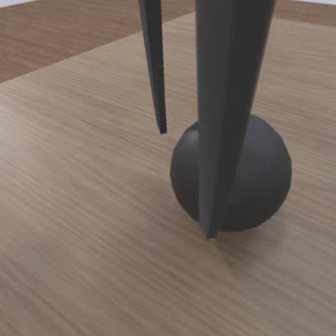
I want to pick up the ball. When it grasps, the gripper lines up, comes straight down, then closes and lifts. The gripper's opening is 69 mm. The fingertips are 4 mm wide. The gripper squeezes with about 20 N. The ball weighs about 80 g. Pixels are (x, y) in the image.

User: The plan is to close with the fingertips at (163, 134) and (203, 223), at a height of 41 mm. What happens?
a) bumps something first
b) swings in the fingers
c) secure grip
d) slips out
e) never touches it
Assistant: d
